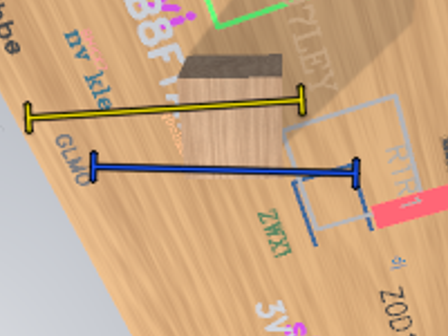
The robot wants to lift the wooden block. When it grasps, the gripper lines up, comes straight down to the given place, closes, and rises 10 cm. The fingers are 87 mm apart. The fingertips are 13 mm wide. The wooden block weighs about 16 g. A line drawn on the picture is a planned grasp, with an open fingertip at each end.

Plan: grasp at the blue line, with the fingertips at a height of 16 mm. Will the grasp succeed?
Yes
